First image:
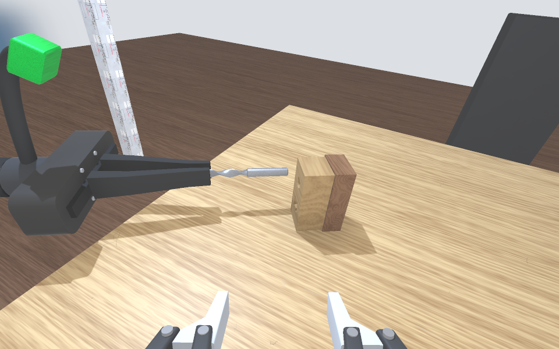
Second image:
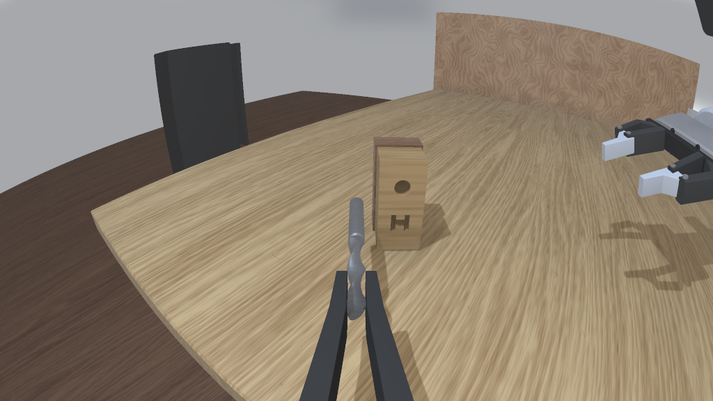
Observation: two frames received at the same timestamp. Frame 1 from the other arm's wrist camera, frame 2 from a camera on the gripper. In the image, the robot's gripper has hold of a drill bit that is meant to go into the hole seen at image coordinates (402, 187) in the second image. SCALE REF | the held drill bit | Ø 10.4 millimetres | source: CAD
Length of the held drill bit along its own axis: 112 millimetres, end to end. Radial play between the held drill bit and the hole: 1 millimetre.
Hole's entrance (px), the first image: (298,182)
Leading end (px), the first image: (287,171)
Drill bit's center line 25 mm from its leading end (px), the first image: (267,172)
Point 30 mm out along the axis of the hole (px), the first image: (272,183)
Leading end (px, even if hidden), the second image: (356,202)
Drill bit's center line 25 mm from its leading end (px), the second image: (356,219)
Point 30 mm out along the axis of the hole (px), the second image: (408,206)
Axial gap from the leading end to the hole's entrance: 5.6 mm
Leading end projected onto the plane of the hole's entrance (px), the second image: (356,199)
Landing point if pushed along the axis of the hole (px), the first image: (291,171)
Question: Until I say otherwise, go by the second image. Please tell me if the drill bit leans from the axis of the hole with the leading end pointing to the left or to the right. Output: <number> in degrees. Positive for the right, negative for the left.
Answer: 0
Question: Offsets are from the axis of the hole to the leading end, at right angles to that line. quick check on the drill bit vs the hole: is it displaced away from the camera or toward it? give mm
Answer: away from the camera, 4.0 mm
